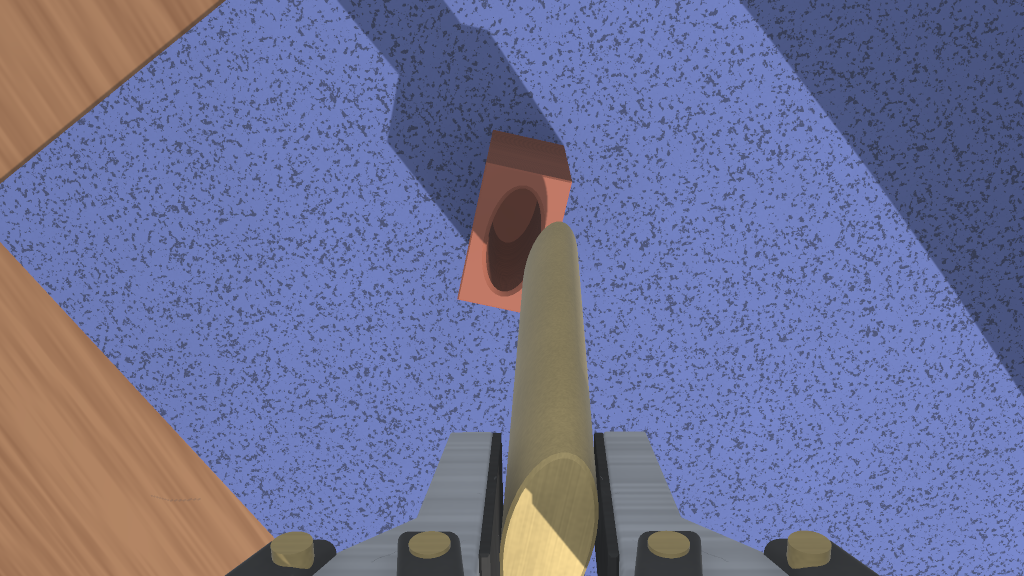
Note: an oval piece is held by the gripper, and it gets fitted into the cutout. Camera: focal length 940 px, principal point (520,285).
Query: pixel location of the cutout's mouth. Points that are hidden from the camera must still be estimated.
(513,242)
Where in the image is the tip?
(549,274)
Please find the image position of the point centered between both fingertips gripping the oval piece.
(548,482)
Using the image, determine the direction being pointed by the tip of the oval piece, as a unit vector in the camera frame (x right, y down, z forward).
[0.03, -0.35, 0.94]
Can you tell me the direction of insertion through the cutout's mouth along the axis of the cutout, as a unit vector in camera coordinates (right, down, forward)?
[0.00, -0.31, 0.95]
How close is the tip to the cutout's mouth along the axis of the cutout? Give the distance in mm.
14.8 mm
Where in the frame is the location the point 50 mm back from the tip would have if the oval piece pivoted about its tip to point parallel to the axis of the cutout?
(556,354)
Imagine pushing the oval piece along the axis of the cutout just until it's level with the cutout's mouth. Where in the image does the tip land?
(548,256)
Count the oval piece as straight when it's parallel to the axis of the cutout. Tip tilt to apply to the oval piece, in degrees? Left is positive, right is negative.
+2°
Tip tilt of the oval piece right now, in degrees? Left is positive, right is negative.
-2°
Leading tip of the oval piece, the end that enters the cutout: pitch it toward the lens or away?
Away
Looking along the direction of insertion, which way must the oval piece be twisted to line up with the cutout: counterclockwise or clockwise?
clockwise
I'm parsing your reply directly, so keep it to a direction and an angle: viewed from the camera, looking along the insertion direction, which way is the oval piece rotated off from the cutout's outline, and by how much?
counterclockwise 2°
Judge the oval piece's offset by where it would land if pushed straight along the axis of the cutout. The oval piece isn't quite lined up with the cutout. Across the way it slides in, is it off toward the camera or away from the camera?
away
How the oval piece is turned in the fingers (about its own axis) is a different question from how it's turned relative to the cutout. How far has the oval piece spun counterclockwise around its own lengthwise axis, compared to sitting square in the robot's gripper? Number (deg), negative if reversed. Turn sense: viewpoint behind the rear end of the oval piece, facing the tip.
-12
